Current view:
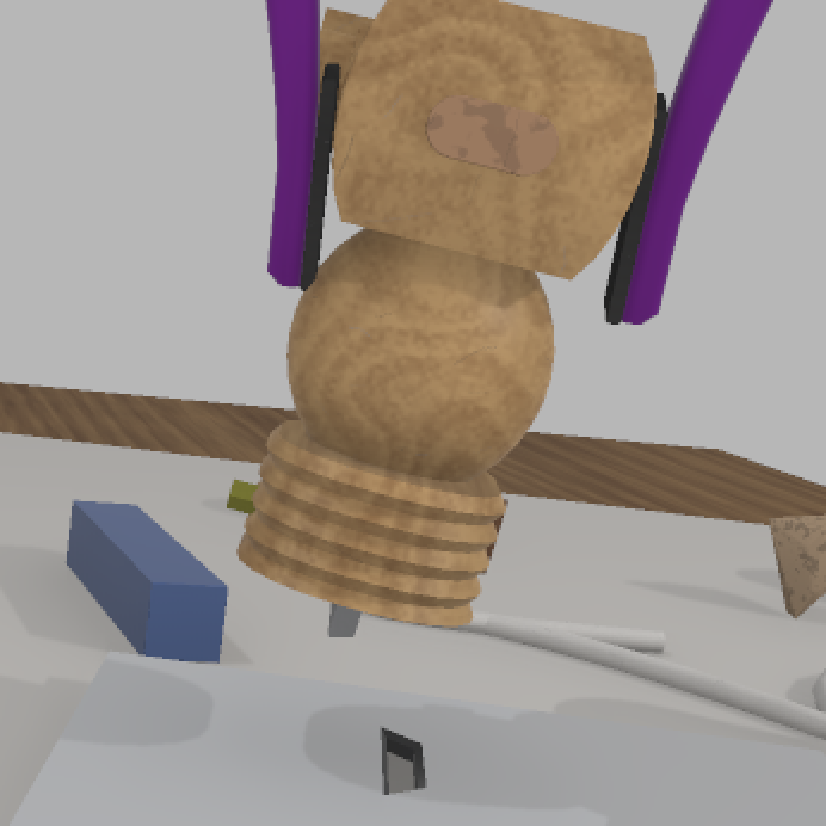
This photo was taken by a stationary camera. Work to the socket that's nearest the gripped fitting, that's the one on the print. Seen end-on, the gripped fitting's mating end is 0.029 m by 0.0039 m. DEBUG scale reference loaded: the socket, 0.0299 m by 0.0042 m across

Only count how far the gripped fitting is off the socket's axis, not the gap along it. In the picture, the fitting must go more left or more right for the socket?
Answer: More right

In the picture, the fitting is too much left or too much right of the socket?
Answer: Too much left

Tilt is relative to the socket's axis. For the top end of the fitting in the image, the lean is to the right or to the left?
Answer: right
